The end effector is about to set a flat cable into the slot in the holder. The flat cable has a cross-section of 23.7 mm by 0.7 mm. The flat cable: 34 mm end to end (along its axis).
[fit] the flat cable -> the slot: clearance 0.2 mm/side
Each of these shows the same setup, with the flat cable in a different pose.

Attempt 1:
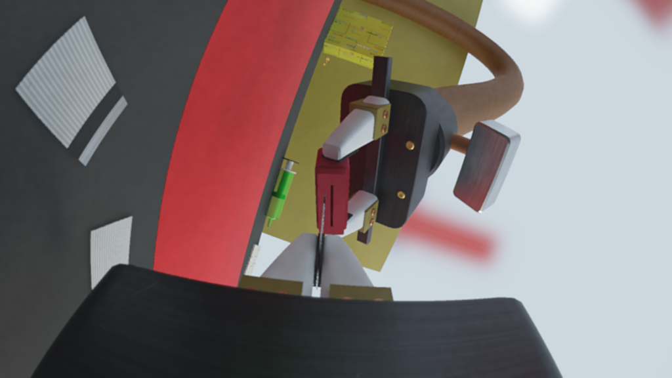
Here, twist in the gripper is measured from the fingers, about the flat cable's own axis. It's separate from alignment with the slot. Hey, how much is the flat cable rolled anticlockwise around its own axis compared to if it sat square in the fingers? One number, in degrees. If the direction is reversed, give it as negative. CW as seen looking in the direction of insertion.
0

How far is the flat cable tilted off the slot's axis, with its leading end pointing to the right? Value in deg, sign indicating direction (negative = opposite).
1

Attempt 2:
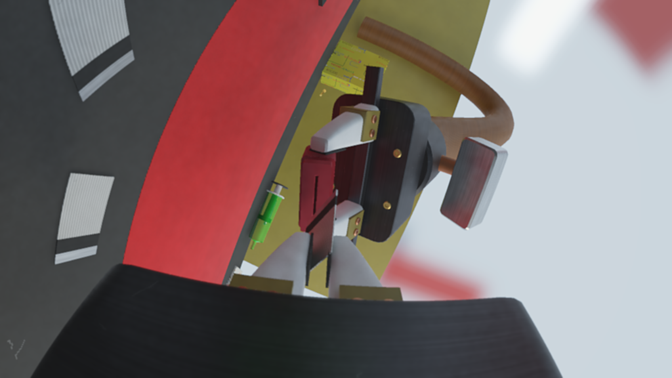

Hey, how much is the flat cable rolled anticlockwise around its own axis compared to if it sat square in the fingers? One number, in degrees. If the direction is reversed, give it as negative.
-30

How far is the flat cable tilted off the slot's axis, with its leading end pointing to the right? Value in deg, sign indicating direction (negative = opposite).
1

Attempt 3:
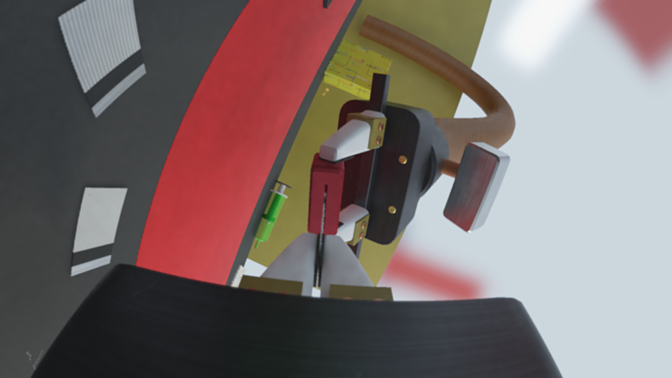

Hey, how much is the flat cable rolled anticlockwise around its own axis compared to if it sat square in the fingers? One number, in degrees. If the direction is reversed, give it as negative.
0

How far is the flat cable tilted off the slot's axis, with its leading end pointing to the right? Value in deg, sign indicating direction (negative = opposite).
0

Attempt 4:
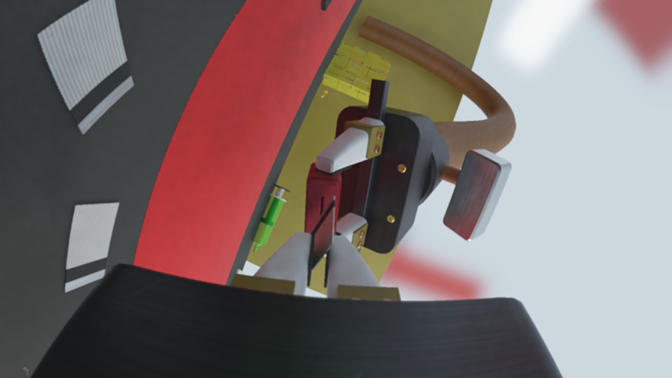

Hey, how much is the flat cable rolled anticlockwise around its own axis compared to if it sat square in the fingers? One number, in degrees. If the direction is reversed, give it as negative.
-26

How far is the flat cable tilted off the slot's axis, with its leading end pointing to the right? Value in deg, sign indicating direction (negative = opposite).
0

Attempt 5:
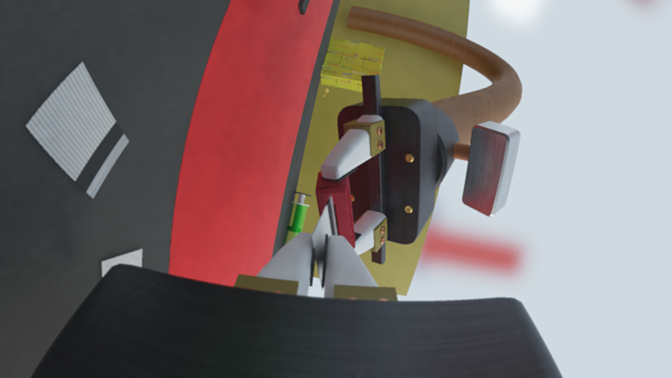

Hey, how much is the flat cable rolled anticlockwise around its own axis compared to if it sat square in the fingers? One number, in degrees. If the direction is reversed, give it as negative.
13

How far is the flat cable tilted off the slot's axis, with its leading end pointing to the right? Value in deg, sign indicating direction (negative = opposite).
9

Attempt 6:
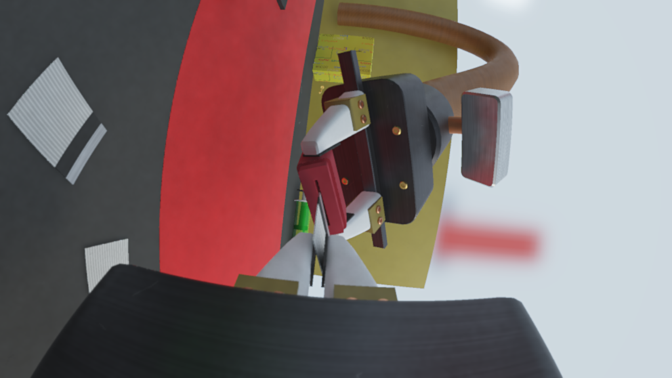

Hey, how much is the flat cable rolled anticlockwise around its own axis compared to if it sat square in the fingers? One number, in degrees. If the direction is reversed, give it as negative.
15

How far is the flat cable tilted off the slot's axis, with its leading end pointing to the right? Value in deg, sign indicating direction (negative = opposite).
0

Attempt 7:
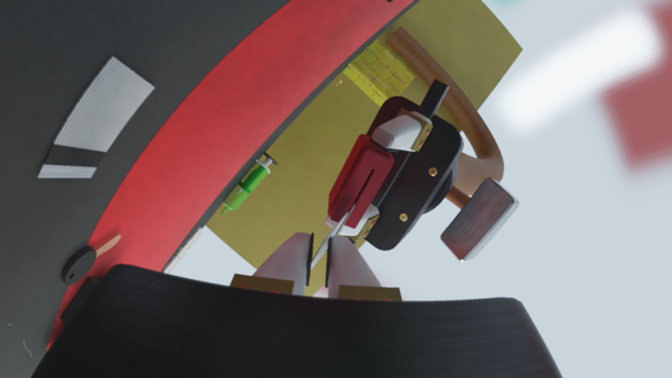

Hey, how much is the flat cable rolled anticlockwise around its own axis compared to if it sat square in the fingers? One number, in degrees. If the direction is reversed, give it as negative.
-21

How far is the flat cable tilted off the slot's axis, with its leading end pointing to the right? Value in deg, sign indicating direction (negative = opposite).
19
